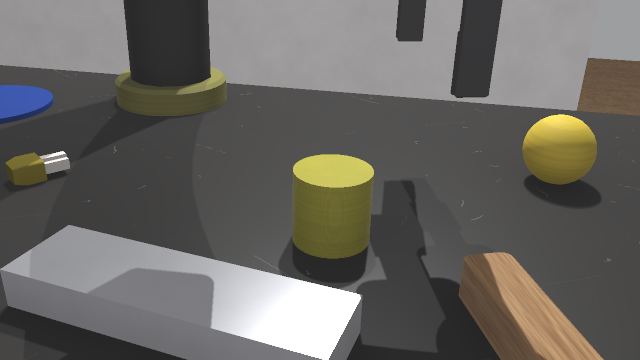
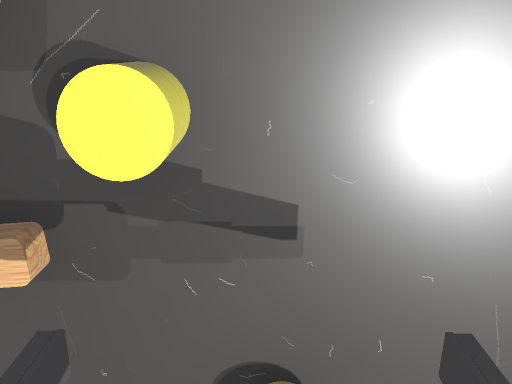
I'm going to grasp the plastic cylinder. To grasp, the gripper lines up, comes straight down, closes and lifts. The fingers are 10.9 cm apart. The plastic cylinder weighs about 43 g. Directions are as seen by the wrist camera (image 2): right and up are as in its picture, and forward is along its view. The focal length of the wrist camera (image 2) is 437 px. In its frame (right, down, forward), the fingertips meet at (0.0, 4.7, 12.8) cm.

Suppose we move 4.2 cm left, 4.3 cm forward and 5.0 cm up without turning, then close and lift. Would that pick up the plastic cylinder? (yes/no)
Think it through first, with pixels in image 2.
Open fingertips: (6, 182) and (285, 184)
Their height above the table: 2.3 cm
Way in: clear.
The fingers overlap it by 1.6 cm from their tips.
They only catch its edge, so the first finger pushes it aside.
Answer: no

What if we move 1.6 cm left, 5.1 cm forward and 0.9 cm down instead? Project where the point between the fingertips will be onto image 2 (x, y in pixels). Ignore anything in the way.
(216, 328)

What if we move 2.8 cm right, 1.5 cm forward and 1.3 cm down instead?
(340, 374)

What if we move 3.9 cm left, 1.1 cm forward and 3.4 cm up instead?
(131, 233)
